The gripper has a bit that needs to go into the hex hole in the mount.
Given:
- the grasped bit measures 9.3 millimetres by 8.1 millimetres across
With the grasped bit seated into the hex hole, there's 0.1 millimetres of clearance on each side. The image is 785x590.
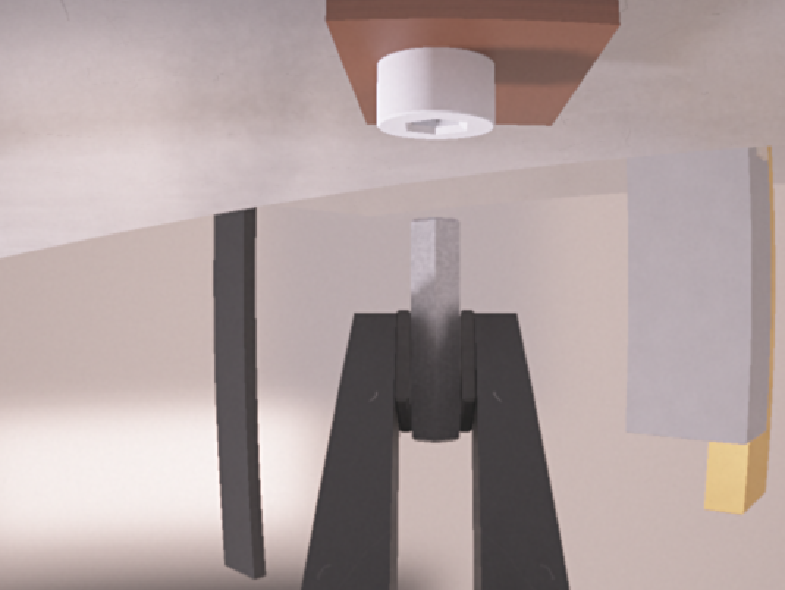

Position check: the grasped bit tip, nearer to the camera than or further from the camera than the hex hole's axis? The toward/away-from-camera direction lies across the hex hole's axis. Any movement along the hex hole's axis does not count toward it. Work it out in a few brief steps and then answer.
Leading end at (435, 219), hex hole at (436, 127)
Gap along the axis ≈ 16.7 mm
Pushed straight in, it lands at (435, 123)
Its miss has a component of 3.5 px nearer to the camera
Scale that way ≈ 1.35 px/mm
Offset = 3.5 / 1.35 = 2.6 mm
Final answer: Nearer
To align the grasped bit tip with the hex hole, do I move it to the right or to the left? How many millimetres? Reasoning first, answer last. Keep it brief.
Leading end at (435, 219), hex hole at (436, 127)
Gap along the axis ≈ 16.7 mm
Pushed straight in, it lands at (435, 123)
Its miss has a component of 0.9 px to the left
Scale that way ≈ 5.79 px/mm
Offset = 0.9 / 5.79 = 0.2 mm
Final answer: Right, 0.2 mm
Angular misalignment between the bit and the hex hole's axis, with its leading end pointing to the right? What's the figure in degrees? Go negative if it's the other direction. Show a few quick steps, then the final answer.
Leading end at (435, 219)
30 mm back along its center line: (435, 396)
If it were straight, that would be at (435, 396)
The difference has a component of 0.3 px to the right
At about 5.88 px/mm, that's 0.3 / 5.88 = 0.1 mm
Its rear end leans asin(0.1 / 30) = 0° that way
Final answer: 0
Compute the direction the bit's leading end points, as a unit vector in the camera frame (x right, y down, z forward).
[0.00, -1.00, -0.06]
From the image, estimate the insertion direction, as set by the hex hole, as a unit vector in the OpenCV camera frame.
[0.00, -1.00, -0.06]
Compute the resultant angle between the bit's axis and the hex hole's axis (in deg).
0 degrees
